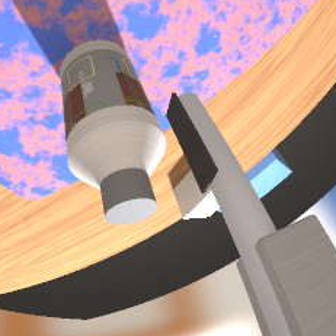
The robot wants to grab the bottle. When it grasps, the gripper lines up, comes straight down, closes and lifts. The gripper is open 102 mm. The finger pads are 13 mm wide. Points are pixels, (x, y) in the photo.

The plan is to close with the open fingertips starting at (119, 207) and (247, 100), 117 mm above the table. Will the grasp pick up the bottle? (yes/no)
no
